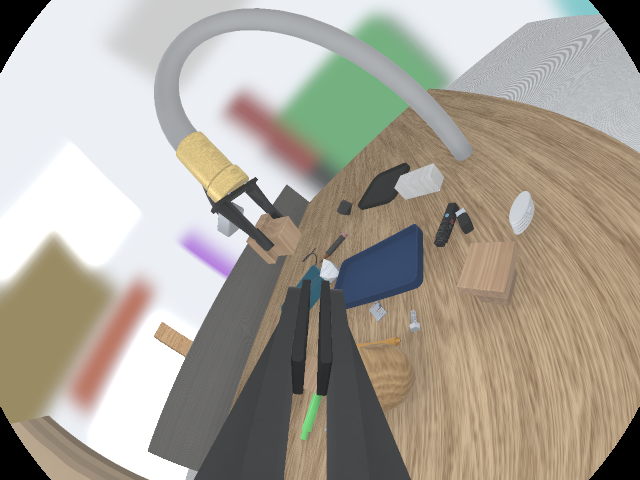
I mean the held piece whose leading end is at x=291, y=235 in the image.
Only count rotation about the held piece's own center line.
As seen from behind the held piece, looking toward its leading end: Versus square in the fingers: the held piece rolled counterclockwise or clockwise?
clockwise

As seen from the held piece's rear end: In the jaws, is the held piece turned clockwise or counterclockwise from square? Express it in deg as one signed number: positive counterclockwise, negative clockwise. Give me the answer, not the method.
-16

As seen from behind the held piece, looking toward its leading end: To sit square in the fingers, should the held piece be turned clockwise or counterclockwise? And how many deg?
16° counterclockwise
